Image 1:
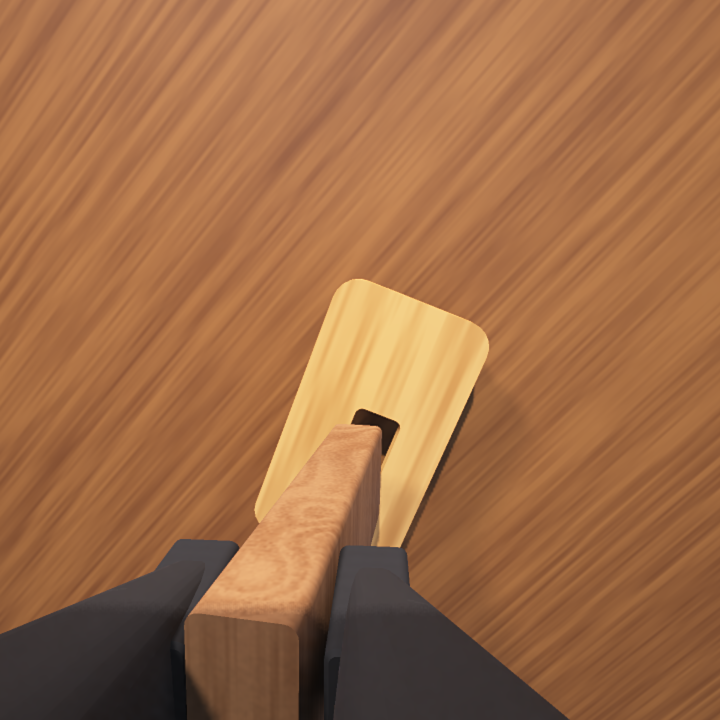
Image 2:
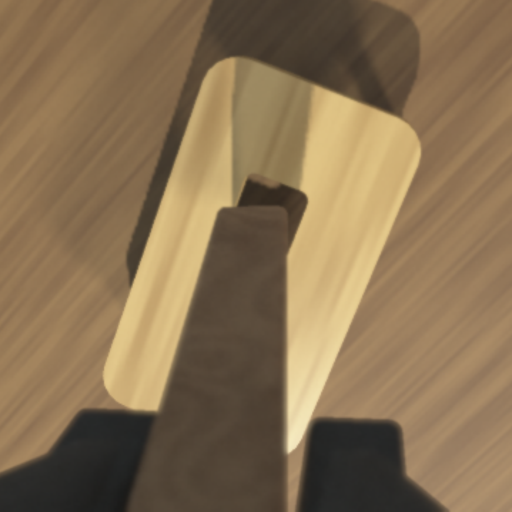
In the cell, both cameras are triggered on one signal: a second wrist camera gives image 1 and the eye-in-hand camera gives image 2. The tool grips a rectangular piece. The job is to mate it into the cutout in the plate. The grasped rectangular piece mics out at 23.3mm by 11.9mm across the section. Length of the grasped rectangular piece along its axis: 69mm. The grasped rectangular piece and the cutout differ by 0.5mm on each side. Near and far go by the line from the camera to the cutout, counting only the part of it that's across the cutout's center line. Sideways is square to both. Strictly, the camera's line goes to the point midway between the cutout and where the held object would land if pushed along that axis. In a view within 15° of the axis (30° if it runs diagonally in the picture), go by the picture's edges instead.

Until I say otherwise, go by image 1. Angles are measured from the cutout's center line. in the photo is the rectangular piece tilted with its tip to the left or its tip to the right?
right
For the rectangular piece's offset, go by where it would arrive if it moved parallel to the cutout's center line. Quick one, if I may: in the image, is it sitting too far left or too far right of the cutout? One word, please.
left
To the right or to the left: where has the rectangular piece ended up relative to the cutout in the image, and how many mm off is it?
To the left, 1.3 mm
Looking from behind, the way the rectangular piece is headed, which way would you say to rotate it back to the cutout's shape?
Clockwise.
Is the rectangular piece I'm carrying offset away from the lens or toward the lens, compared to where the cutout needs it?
It's offset toward the lens.
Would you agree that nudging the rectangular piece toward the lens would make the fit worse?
Yes
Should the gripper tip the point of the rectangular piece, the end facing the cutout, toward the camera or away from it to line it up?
Toward the camera
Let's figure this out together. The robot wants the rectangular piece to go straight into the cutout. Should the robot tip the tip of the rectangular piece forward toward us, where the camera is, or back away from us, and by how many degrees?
Forward toward us, 3 degrees.
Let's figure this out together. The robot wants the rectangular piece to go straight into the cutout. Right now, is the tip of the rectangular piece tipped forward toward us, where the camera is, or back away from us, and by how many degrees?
Back away from us, 3 degrees.
